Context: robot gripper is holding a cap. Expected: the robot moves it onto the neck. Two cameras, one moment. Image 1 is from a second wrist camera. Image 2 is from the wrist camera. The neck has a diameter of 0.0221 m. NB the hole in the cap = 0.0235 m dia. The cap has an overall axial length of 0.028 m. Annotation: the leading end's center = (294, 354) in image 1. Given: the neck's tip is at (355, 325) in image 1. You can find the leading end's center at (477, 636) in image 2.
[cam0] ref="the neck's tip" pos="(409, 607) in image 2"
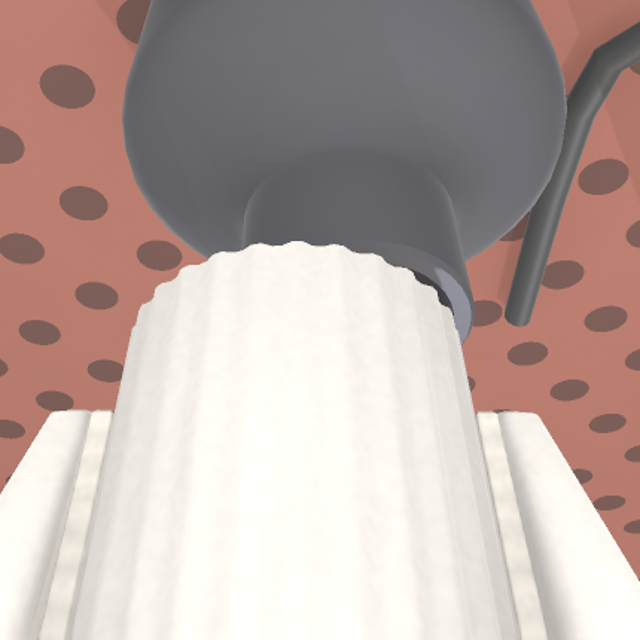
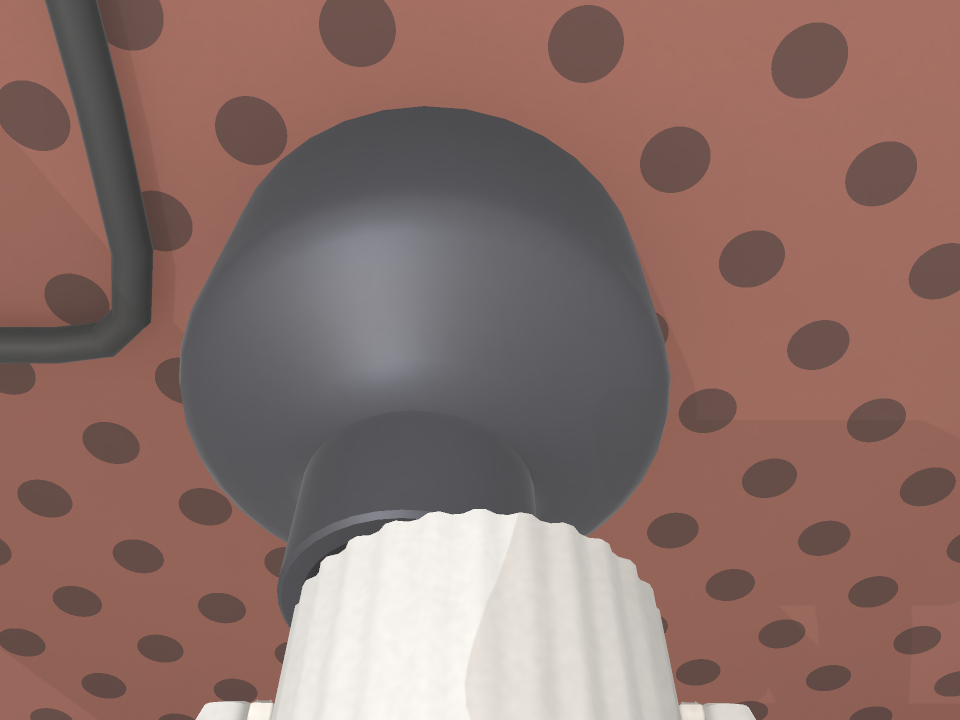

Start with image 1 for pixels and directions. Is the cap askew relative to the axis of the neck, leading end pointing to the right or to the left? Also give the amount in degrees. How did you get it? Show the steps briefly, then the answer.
Leading end at (294, 354)
20 mm back along its center line: (293, 604)
If it were straight, that would be at (293, 606)
The difference has a component of 0.2 px to the right
At about 14.51 px/mm, that's 0.2 / 14.51 = 0.0 mm
Its back end leans asin(0.0 / 20) = 0° that way
Answer: 0°
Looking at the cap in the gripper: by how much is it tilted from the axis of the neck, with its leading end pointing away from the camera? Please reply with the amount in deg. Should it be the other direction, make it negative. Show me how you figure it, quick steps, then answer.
If it were straight, the cap would be seen about 56° from end-on
It's seen about 55° from end-on
Its back end leans 56 - 55 = 1° nearer to the camera, so its leading end points further from the camera
Answer: 1
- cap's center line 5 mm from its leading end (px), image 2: (476, 692)
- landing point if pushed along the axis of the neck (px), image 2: (477, 606)
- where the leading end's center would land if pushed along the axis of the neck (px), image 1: (295, 326)
